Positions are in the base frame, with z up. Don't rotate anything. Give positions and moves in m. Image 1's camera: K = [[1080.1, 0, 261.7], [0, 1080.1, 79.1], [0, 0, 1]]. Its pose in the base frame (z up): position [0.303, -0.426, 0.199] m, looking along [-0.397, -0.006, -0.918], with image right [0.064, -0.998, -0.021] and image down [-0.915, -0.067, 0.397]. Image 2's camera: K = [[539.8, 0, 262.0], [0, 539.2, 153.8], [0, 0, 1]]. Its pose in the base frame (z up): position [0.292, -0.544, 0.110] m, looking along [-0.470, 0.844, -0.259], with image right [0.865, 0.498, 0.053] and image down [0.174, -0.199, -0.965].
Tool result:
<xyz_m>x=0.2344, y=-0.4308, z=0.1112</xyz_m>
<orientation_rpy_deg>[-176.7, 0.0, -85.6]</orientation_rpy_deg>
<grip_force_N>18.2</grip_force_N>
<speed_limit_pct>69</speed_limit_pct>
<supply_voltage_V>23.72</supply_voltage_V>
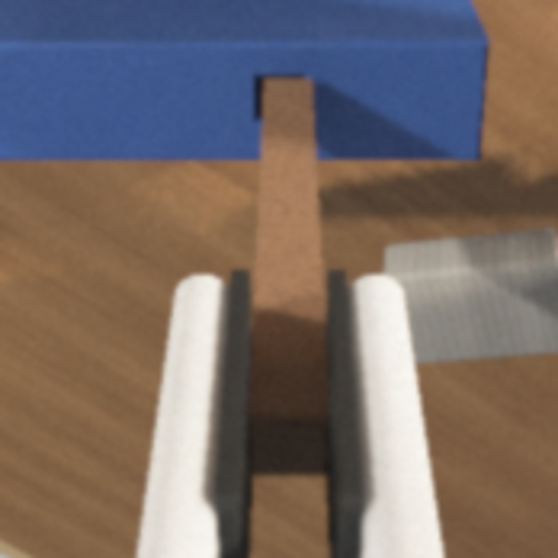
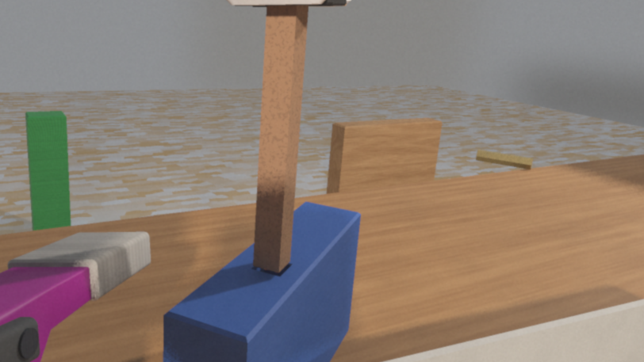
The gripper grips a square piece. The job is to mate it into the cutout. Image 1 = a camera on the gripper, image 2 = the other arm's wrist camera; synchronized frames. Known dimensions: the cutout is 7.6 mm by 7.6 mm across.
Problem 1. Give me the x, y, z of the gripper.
x=0.2344, y=-0.4308, z=0.1112
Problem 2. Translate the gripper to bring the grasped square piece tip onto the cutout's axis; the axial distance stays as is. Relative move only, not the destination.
x=-0.0005, y=0.0012, z=0.0000
